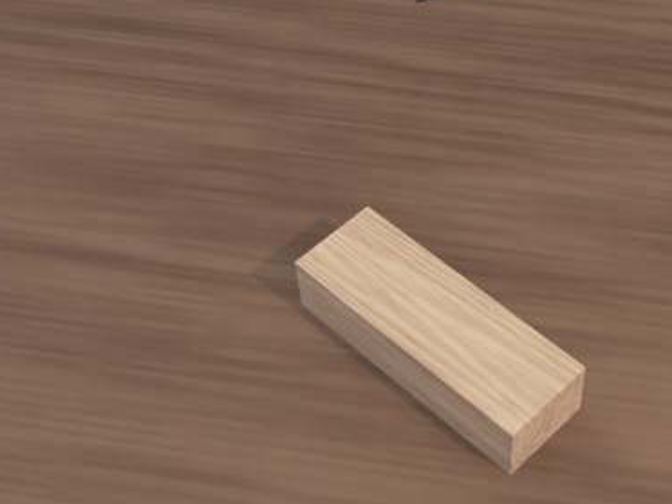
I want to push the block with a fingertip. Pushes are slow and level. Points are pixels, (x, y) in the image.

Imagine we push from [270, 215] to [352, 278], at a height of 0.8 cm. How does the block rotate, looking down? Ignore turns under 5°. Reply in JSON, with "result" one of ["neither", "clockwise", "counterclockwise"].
{"result": "neither"}
